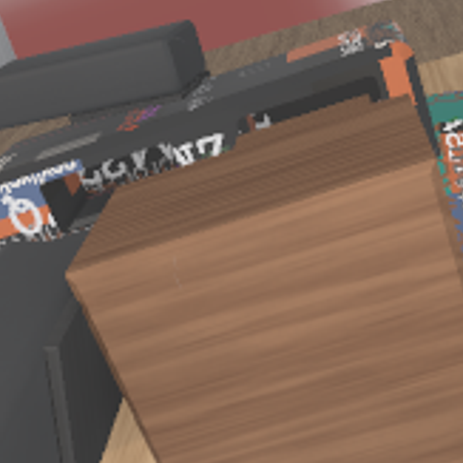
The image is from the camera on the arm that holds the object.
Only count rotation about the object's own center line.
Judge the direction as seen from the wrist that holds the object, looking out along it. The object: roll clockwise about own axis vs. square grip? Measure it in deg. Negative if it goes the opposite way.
-18

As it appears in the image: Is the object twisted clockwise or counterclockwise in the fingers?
Counterclockwise

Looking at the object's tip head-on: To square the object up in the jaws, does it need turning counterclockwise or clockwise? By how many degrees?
Counterclockwise, 18°

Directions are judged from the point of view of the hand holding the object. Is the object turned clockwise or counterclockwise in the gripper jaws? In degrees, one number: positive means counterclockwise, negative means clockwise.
18
